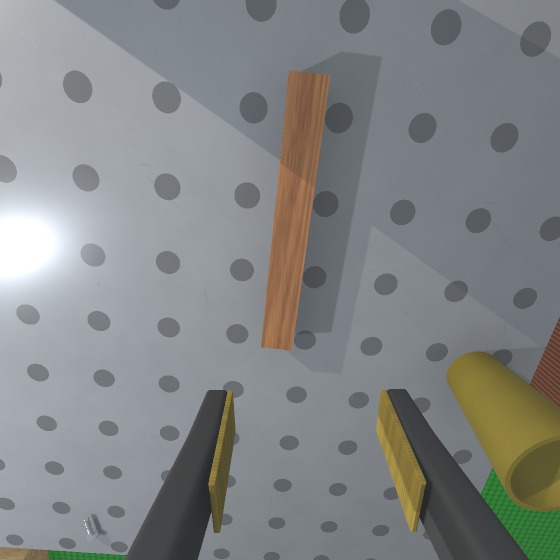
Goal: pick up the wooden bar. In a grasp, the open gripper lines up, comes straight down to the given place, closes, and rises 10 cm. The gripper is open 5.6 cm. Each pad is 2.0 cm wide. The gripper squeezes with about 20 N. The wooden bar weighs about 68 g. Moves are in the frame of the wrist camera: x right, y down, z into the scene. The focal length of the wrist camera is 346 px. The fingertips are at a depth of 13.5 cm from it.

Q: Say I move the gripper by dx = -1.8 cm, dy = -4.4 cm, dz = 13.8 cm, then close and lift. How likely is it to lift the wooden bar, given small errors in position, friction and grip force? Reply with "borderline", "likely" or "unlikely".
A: likely

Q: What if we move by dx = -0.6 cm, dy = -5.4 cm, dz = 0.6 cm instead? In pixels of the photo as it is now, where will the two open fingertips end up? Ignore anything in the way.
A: (220, 273) and (358, 273)

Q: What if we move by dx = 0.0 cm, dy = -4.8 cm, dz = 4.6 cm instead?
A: (246, 285) and (353, 284)
